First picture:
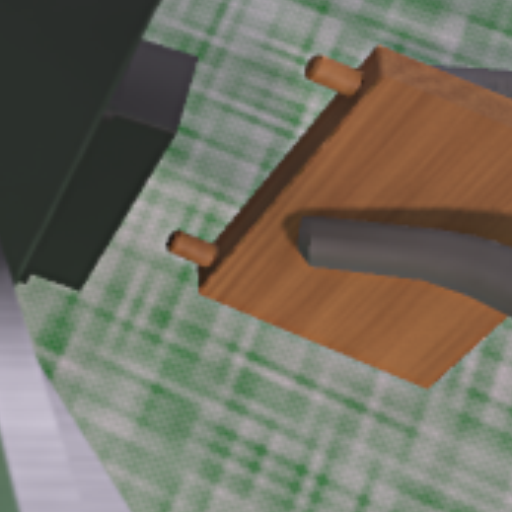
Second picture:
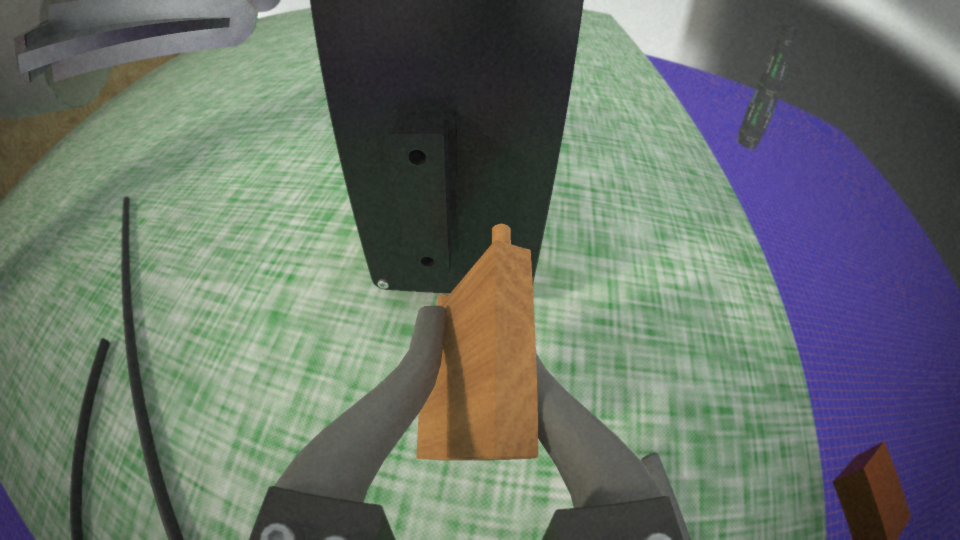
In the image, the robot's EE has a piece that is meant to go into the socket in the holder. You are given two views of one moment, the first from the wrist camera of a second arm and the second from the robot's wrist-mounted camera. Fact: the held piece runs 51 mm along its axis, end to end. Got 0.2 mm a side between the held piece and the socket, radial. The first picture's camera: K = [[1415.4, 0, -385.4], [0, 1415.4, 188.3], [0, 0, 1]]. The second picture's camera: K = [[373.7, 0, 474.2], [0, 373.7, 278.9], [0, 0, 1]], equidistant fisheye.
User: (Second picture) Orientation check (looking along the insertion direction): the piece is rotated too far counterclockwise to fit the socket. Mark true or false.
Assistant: False

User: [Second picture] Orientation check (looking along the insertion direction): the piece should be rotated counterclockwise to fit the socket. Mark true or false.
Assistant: True
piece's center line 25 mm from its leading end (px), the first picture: (379, 216)
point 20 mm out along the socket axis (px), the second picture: (411, 265)
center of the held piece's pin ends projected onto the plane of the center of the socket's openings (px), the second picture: (471, 230)

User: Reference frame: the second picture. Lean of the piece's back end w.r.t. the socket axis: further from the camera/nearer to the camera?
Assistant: further

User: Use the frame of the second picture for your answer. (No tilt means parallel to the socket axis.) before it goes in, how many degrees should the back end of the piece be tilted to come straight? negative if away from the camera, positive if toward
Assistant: +11°
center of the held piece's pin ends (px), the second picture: (468, 267)

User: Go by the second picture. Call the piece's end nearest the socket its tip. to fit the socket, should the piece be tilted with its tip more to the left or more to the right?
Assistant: right

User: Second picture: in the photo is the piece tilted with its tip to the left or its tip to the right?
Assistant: left
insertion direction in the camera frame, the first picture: [-0.92, -0.33, 0.22]
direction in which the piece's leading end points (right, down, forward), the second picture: [0.02, -0.88, 0.48]
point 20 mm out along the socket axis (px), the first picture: (261, 227)
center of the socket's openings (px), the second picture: (422, 215)
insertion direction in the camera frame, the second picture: [0.05, -0.77, 0.64]
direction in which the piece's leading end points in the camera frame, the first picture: [-0.92, -0.39, 0.03]

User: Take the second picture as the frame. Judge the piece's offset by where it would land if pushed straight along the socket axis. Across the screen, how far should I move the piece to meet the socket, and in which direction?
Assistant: 15.2 mm to the left

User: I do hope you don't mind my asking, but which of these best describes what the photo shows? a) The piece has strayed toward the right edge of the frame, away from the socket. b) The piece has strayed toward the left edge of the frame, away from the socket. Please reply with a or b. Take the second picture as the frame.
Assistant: a

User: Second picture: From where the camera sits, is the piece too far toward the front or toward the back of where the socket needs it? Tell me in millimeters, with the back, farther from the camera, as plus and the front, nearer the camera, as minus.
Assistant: +3.0 mm

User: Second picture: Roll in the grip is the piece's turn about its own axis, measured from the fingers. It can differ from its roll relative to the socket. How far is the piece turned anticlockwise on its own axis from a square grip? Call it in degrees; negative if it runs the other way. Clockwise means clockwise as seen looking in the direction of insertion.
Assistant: -22
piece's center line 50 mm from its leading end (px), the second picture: (462, 456)
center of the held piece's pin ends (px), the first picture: (236, 157)
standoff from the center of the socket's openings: 14.8 mm
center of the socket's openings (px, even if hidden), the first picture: (133, 184)
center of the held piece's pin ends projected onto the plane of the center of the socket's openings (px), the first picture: (145, 128)
